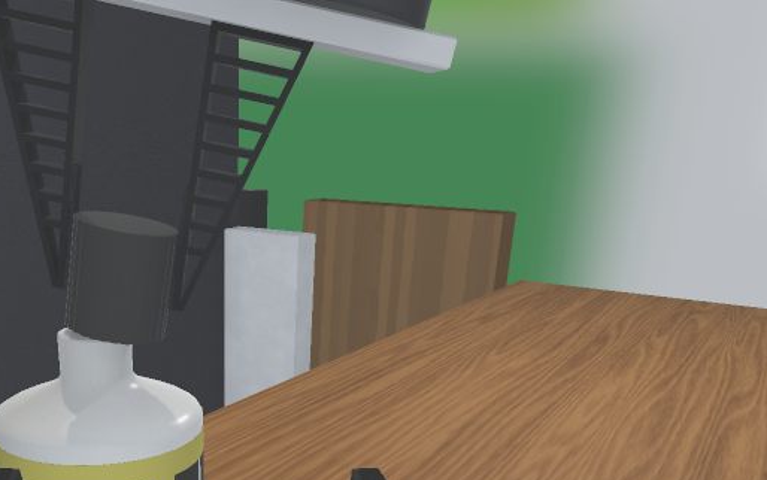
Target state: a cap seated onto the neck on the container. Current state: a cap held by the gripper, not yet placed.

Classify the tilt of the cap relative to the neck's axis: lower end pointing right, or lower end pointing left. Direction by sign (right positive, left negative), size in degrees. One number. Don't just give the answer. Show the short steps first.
Lower end at [115, 327]
20 mm back along its center line: [124, 246]
If it were straight, that would be at [111, 244]
The difference has a component of 13.4 px right
At about 4.36 px/mm, that's 13.4 / 4.36 = 3.1 mm
Its top leans asin(3.1 / 20) = 9° that way, so its lower end points left
Answer: -9
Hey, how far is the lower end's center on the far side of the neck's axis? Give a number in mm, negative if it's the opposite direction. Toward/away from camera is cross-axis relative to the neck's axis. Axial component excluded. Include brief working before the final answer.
Lower end at [115, 327], neck at [94, 331]
Gap along the axis ≈ 2.2 mm
Pushed straight on, it lands at [116, 336]
Its miss has a component of 5.8 px toward the camera
Scale that way ≈ 0.96 px/mm
Offset = 5.8 / 0.96 = 6.0 mm
Answer: -6.0
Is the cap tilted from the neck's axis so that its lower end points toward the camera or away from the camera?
Away
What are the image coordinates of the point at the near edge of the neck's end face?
[94, 340]
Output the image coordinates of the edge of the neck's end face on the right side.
[130, 330]
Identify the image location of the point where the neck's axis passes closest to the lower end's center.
[93, 322]
